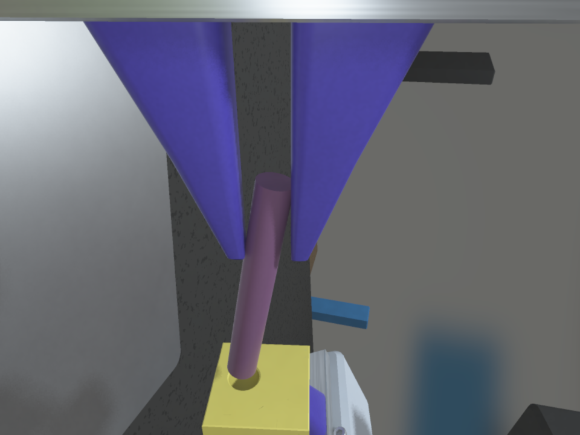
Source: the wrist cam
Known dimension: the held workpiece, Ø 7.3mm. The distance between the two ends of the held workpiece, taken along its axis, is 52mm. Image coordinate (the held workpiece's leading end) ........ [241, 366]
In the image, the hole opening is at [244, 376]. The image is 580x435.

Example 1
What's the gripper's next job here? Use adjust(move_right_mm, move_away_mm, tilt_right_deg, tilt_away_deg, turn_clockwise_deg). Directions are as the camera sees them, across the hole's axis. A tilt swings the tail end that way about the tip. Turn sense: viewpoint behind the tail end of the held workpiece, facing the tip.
adjust(0.3, 3.8, -10, 4, 0)
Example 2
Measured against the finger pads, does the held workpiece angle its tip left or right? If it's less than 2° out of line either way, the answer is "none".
Left
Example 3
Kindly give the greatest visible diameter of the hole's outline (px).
31 px
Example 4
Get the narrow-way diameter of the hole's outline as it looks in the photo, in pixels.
25 px
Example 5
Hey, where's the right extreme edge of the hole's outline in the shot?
[259, 374]
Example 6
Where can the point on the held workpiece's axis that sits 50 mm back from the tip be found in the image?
[273, 191]
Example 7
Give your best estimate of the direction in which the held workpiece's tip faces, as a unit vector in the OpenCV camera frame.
[-0.18, 0.84, 0.52]
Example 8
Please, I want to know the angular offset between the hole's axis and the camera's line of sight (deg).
39.6°
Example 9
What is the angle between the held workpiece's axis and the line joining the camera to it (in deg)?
37.5°
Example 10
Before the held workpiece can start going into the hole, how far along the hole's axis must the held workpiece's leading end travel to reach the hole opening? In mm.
8 mm
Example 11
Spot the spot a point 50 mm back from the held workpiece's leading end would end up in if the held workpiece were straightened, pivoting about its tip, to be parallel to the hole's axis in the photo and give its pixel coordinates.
[226, 181]
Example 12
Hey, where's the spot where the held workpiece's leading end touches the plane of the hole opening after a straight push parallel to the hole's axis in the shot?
[243, 388]
